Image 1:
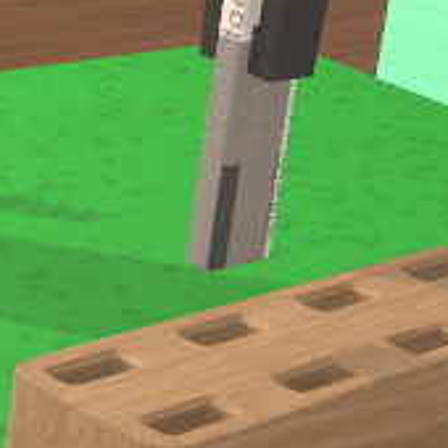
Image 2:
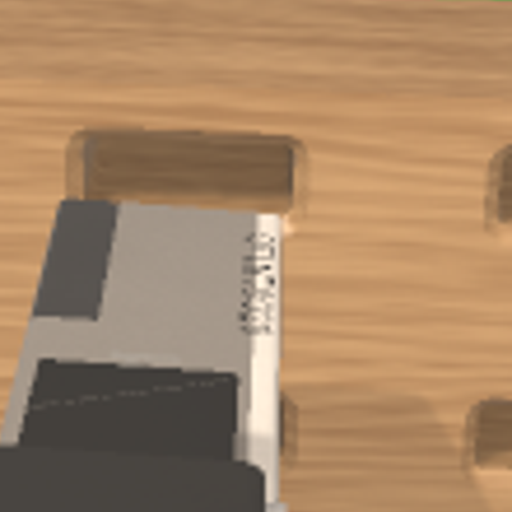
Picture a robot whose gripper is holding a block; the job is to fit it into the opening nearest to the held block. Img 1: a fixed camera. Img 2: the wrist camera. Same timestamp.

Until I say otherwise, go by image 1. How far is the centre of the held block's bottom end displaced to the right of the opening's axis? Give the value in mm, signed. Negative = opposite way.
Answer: -1.9
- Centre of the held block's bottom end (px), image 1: (227, 261)
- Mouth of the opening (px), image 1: (223, 329)
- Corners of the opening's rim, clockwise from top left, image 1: (180, 332), (241, 315), (266, 326), (205, 344)
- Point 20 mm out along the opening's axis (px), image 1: (233, 267)
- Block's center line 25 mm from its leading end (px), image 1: (239, 182)
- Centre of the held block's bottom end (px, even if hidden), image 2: (169, 239)
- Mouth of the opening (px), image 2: (187, 182)
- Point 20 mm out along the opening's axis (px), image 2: (180, 245)
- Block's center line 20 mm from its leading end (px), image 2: (159, 311)
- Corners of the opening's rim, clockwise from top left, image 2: (80, 141), (295, 149), (292, 222), (81, 214)
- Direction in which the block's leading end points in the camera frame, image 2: [-0.01, -0.50, 0.87]
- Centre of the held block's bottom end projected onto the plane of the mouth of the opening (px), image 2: (178, 171)
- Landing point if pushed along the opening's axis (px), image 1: (217, 328)
